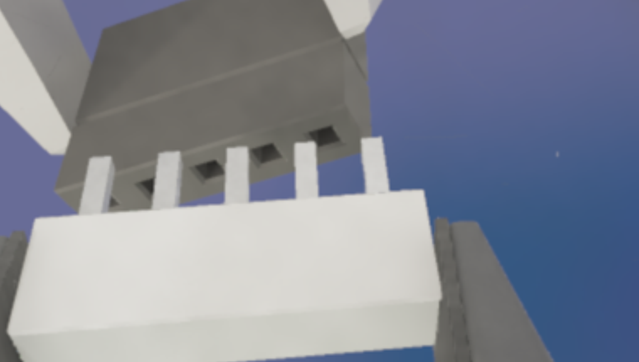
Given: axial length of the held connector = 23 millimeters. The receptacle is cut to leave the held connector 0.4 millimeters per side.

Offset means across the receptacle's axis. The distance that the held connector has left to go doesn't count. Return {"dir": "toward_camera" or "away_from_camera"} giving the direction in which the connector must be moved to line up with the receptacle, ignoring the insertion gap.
{"dir": "away_from_camera"}
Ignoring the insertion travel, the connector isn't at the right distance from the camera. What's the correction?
Move it farther from the camera.
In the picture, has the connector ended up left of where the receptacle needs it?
No
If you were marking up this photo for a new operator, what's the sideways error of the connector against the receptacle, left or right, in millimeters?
Right, 3 mm
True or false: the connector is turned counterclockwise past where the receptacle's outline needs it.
False
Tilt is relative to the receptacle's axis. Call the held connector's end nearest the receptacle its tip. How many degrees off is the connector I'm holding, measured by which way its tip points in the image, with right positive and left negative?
-3°
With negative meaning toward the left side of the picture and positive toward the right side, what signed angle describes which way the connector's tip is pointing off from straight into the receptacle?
-3°
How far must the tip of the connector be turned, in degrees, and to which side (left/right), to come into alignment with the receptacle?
3 degrees, right
